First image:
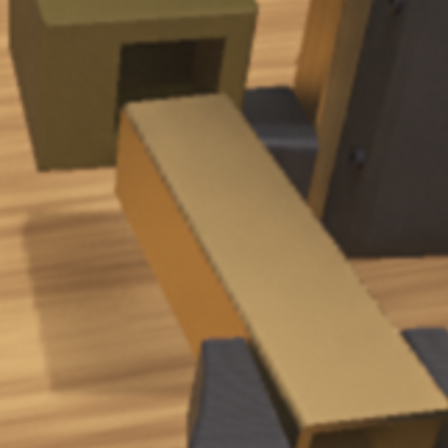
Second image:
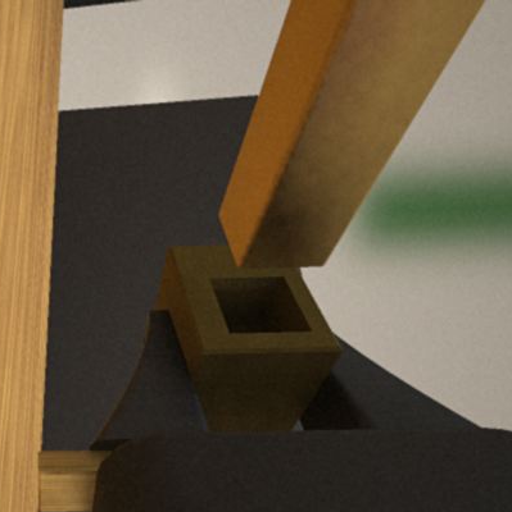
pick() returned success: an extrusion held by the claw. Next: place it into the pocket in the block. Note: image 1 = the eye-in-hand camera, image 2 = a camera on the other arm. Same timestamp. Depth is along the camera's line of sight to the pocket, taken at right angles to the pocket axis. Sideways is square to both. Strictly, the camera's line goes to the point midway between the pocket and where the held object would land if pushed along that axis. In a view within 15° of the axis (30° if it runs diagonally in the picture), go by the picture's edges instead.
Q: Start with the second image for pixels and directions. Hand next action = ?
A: Tilt the extrusion's tail end 3° left and 5° farther from the camera, pivoting on its tip. Move the extrusion 3 mm right and 2 mm closer to the camera. Then slide it straight in.
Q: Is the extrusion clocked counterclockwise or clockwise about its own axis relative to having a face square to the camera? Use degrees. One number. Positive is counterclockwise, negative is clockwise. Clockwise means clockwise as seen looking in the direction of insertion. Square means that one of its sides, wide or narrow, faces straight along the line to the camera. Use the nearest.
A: 32
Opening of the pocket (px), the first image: [167, 87]
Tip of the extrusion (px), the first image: [170, 146]
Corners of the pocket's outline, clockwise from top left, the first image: [120, 43], [226, 36], [212, 129], [112, 135]
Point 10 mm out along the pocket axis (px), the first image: [178, 112]
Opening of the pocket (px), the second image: [257, 303]
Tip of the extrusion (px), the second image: [269, 237]
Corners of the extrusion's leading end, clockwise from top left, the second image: [217, 211], [297, 208], [327, 266], [238, 269]
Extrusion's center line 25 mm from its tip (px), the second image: [310, 148]
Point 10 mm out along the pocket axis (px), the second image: [269, 275]
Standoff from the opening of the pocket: 20 mm
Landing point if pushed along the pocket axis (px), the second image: [247, 294]
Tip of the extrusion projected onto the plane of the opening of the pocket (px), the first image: [149, 96]
